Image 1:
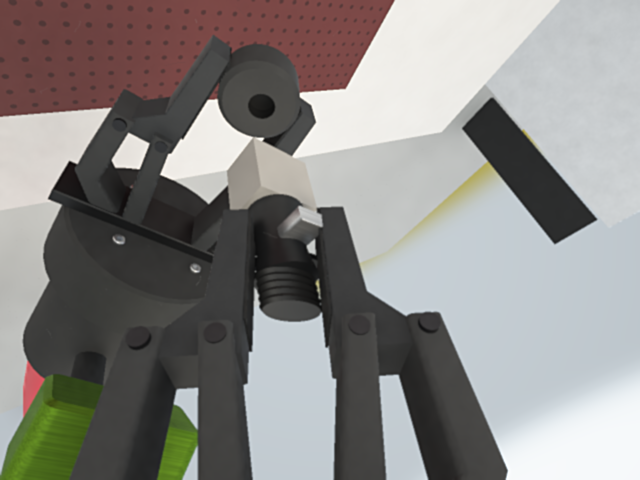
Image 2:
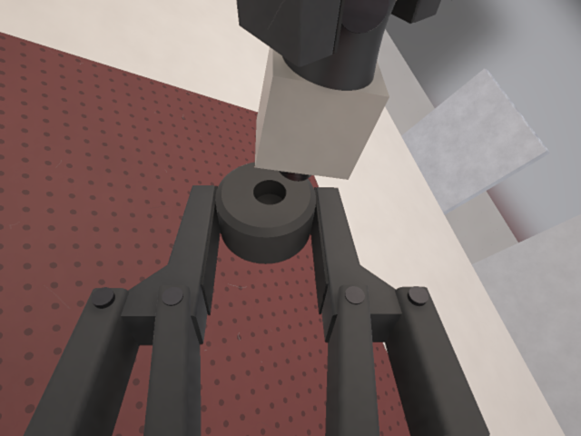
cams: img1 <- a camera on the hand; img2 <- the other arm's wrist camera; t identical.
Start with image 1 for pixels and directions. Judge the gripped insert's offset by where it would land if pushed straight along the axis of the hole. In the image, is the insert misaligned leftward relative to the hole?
No

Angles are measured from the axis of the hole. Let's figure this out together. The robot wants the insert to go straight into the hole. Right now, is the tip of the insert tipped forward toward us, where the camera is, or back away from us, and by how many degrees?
Forward toward us, 5 degrees.

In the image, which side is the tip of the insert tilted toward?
Left

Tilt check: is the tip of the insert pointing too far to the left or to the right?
left

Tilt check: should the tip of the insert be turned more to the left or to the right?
right

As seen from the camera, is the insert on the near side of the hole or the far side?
far

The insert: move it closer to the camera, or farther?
Closer

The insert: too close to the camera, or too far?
Too far
